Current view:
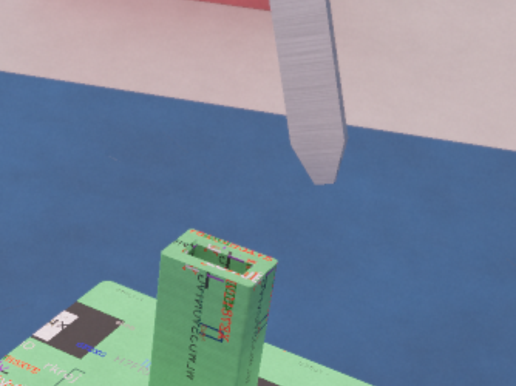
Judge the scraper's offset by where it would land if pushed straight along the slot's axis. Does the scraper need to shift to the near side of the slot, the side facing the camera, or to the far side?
far

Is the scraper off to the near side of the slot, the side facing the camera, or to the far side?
near

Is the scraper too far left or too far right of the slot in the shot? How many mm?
Right, 18 mm

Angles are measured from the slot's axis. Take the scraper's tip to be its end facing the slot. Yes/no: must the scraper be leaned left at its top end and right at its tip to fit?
no

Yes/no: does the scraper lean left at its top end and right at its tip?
yes

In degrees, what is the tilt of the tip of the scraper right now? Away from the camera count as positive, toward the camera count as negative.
-13°

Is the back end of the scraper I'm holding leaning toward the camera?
No.
